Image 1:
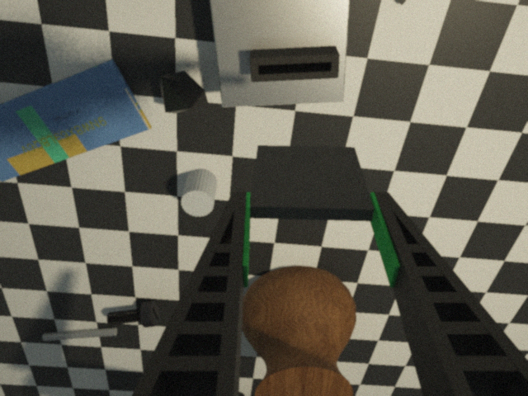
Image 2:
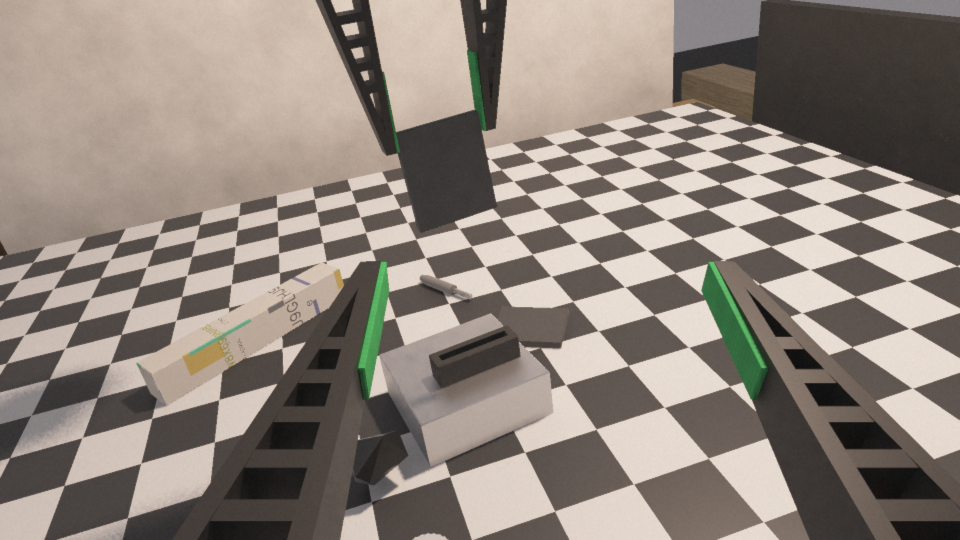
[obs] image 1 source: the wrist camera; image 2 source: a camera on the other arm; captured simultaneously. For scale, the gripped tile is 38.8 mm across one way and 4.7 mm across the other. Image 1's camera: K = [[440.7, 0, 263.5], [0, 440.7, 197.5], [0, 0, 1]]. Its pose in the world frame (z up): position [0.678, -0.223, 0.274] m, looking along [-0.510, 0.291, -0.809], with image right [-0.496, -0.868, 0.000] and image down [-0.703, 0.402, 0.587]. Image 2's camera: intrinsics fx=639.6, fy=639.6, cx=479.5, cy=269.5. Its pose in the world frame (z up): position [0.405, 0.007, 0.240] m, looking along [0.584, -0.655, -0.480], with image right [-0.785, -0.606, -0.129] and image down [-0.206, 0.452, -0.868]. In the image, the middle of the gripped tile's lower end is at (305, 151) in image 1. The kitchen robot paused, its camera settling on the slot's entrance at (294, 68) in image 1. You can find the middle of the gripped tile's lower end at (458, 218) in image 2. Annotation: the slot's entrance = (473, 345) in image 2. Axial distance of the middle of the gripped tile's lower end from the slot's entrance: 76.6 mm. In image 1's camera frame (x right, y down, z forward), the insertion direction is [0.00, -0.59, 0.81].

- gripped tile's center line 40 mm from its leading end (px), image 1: (310, 203)
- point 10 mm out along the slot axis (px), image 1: (295, 75)
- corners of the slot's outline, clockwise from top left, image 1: (257, 65), (331, 61), (331, 71), (258, 74)
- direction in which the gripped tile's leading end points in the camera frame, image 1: [0.04, -0.52, 0.85]
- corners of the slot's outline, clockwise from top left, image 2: (438, 355), (504, 330), (508, 334), (441, 360)
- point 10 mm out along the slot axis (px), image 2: (471, 329)
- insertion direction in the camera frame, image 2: [0.13, 0.87, 0.48]
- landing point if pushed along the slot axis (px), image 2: (479, 351)
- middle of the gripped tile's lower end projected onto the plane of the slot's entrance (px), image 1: (294, 80)

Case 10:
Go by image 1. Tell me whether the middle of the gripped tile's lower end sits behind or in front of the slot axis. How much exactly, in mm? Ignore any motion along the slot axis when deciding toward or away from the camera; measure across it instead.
behind, 6.8 mm

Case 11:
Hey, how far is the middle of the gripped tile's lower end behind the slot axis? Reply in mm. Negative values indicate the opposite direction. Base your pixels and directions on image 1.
6.8

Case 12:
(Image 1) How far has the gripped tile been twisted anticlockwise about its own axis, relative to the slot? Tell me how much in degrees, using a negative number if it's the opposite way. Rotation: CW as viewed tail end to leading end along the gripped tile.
-3

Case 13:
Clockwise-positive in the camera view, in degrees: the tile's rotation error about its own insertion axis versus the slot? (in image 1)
3°

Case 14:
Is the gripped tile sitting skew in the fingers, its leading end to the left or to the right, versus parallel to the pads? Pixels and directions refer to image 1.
right

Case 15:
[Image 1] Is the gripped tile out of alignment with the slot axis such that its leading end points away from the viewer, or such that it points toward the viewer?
away

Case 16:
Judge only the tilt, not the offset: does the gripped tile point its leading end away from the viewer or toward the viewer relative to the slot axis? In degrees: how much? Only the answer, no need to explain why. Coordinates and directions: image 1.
away, 5°

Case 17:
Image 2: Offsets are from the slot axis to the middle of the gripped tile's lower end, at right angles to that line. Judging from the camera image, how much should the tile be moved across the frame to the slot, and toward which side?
2.4 mm toward the left

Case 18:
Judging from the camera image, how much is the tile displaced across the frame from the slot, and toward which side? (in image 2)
2.4 mm toward the right
